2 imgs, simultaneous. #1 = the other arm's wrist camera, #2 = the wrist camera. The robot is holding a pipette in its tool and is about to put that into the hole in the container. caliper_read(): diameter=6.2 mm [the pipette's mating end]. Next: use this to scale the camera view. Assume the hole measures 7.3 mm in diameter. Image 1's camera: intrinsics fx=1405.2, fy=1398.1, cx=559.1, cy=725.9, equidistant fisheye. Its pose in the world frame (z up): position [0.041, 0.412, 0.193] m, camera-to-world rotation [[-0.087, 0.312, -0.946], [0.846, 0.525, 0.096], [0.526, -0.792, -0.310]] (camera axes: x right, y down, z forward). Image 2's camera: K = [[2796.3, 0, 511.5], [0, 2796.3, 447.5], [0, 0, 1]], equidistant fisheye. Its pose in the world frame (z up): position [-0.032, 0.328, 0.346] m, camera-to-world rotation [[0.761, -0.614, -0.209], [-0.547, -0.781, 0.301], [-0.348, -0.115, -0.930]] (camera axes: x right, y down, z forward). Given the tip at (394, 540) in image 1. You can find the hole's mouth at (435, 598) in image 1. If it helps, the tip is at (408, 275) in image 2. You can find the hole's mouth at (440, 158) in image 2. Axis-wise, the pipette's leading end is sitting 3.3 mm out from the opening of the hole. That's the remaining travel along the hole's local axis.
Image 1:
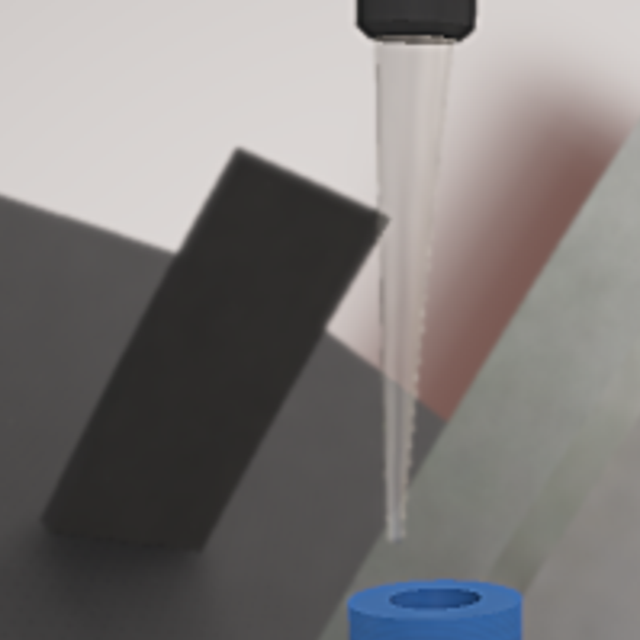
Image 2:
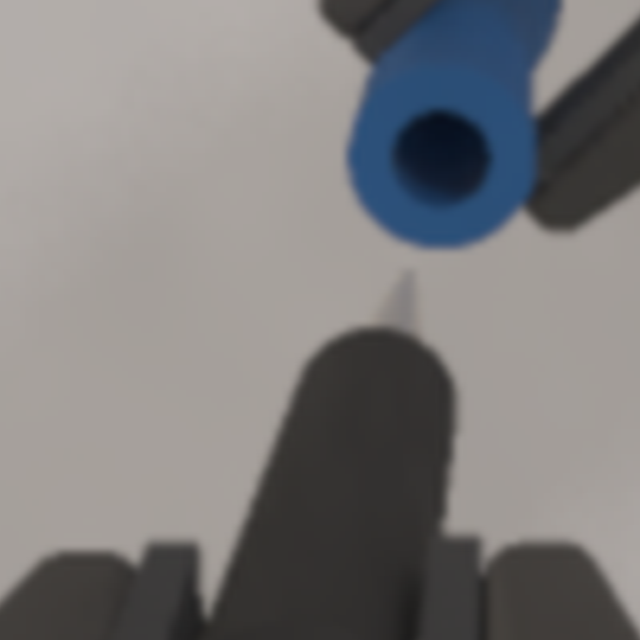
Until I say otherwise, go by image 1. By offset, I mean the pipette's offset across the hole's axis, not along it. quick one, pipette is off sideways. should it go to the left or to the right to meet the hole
to the right
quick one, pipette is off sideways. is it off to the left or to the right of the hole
to the left
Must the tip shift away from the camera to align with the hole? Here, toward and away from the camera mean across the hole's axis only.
no
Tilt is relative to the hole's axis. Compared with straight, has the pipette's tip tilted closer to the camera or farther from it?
Farther from the camera.
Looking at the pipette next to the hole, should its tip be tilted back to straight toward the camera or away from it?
Its tip should be tilted back toward the camera.
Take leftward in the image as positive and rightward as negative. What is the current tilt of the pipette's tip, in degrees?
3°
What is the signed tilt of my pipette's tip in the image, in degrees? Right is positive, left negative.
-3°
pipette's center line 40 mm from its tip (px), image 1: (413, 57)
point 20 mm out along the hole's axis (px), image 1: (430, 344)
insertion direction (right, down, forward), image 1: [0.00, 0.95, 0.32]
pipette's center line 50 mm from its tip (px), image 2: (368, 437)
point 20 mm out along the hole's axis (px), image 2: (431, 223)
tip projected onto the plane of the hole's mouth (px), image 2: (409, 264)
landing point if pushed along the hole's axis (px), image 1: (396, 579)
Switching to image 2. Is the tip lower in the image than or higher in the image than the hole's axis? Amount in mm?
lower, 8 mm
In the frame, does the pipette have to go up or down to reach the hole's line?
It has to go up in the frame.
